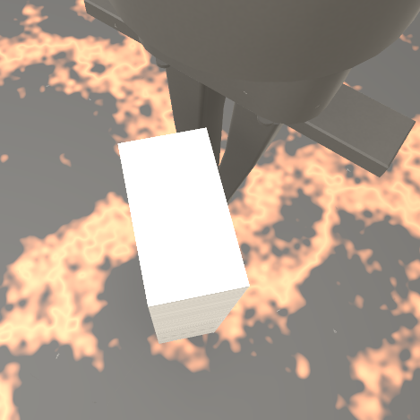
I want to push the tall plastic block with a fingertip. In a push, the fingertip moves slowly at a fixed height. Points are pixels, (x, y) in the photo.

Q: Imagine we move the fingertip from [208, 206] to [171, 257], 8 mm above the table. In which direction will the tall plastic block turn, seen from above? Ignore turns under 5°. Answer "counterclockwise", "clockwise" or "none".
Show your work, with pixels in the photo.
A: In the photo, it goes mostly down.
The center of mass is at [177, 259]. Projected to the push's height, it's at [176, 284].
The push's line passes left of the center of mass.
Pushing down, left of the center of mass, turns it counterclockwise.
Answer: counterclockwise
